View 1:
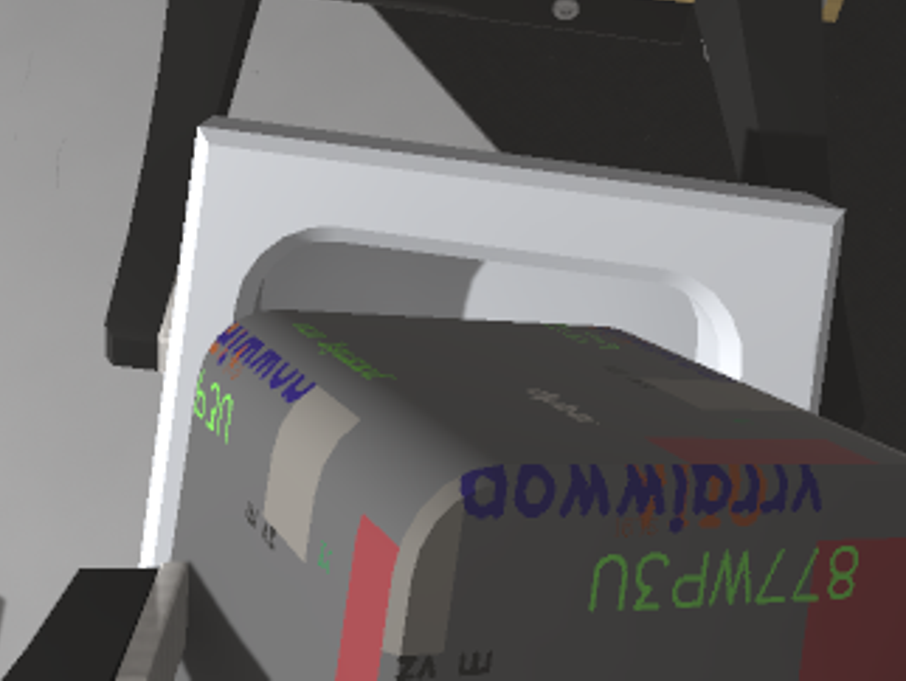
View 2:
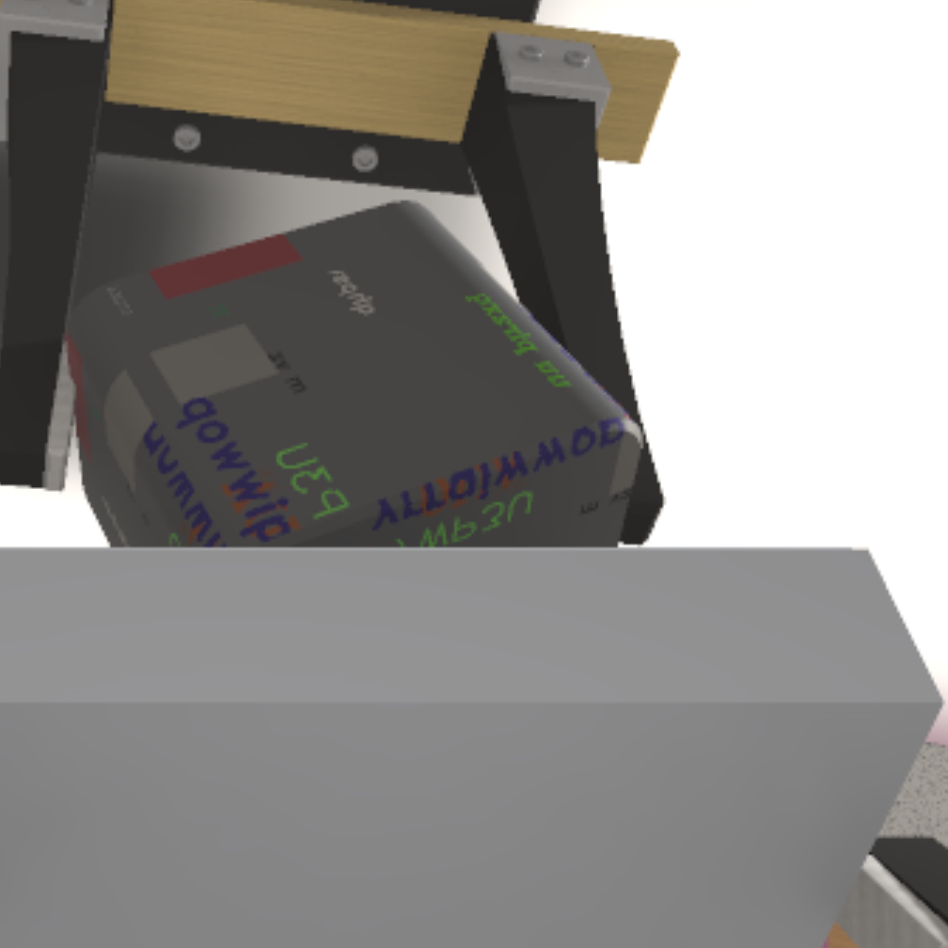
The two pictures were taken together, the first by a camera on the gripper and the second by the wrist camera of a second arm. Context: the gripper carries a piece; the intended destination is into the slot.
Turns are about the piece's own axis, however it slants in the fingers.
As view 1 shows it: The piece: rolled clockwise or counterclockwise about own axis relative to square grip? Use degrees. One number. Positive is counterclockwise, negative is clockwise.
-9

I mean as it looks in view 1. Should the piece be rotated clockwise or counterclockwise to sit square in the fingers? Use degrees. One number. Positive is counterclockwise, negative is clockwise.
+9

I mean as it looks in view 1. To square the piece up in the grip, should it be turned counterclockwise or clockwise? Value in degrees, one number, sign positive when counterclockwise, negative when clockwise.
+9

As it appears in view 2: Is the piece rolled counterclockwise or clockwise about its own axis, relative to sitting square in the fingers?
Counterclockwise

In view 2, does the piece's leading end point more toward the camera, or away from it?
Toward
